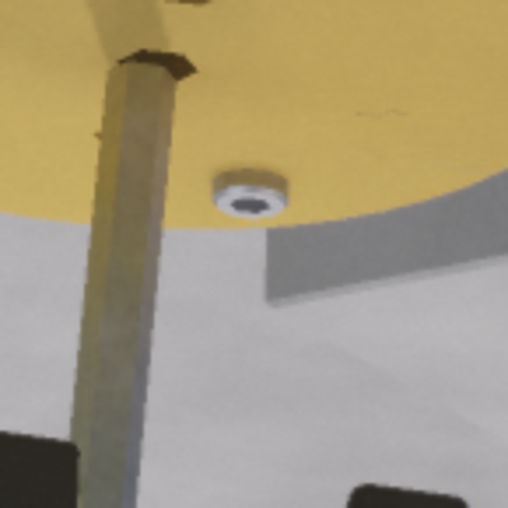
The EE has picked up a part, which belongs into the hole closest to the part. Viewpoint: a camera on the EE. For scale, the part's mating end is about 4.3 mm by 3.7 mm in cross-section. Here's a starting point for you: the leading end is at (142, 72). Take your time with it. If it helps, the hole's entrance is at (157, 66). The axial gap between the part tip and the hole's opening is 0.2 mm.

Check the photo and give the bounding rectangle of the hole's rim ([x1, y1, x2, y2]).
[118, 49, 197, 83]

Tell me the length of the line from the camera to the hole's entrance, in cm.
18.2 cm

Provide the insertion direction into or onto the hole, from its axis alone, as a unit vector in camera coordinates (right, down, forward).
[0.02, -0.94, 0.33]

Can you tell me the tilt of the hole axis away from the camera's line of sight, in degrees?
65°

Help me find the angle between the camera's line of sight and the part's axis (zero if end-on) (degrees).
65°

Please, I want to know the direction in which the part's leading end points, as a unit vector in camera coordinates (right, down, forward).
[0.06, -0.94, 0.34]

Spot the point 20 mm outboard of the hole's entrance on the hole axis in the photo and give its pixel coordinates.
(139, 378)

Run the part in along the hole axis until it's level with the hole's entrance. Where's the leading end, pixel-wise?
(142, 69)

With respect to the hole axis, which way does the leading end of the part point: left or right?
Right
